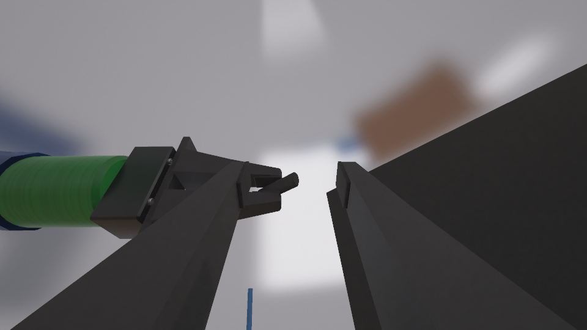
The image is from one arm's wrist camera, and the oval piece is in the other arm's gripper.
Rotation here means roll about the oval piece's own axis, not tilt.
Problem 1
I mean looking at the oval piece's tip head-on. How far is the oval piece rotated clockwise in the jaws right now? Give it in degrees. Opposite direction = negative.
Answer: 0.0
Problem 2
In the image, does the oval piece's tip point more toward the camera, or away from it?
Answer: toward
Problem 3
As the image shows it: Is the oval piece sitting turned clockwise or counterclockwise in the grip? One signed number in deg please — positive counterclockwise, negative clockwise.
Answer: 0.0
